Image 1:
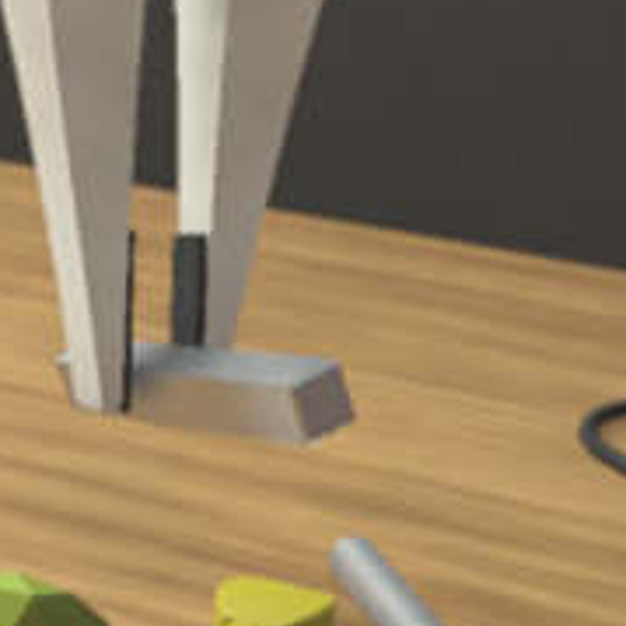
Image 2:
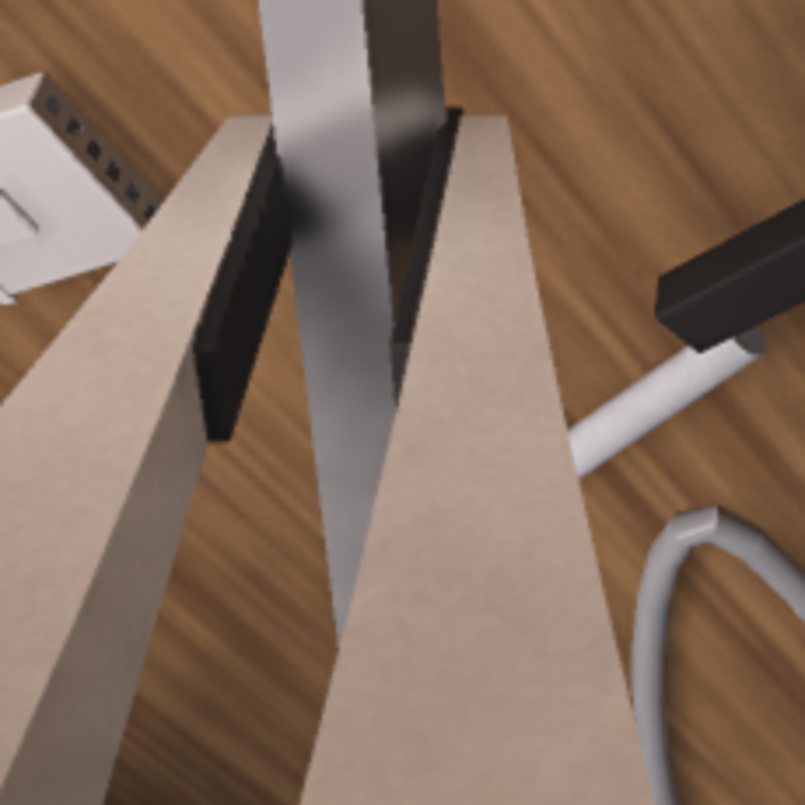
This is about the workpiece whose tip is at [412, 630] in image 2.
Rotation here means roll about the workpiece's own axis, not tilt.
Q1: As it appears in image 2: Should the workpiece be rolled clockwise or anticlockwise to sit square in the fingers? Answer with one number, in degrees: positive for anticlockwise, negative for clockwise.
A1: 25
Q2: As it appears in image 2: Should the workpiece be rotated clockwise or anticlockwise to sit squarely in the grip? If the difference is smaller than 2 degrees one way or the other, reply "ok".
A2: anticlockwise
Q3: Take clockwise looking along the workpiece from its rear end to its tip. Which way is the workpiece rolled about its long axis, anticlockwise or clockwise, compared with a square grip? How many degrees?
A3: 25 degrees clockwise
